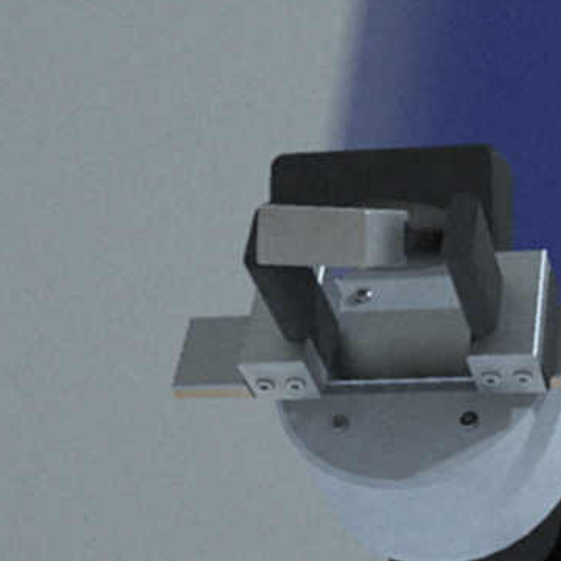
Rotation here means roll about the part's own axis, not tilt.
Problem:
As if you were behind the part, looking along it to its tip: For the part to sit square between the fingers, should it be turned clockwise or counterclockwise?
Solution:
Clockwise

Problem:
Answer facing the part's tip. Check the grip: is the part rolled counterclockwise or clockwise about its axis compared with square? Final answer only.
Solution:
Clockwise

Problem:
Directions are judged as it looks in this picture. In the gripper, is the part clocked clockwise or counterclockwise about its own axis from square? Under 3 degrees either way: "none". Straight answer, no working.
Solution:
Clockwise
